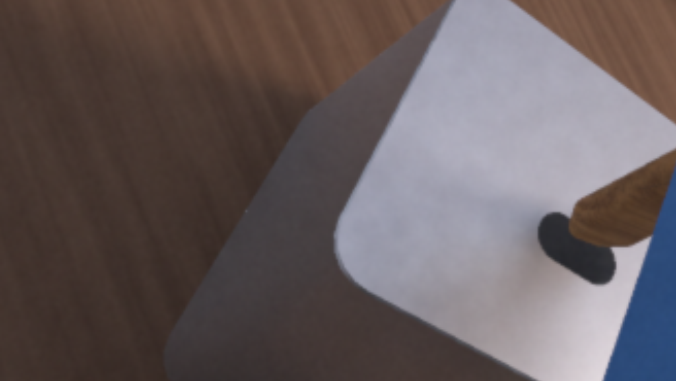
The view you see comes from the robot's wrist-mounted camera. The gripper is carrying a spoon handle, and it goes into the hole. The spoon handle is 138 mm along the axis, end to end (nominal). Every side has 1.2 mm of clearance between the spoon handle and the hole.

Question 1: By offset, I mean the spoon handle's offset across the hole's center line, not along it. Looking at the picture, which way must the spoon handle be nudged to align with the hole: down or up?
Down

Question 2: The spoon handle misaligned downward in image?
No

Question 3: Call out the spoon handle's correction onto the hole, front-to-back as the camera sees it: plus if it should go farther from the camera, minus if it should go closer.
-3 mm

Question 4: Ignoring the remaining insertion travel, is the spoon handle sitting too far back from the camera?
Yes.

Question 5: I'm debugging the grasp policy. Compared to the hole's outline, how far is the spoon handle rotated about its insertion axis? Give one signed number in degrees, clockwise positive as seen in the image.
-13°

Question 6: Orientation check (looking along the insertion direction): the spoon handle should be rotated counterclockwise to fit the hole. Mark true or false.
False
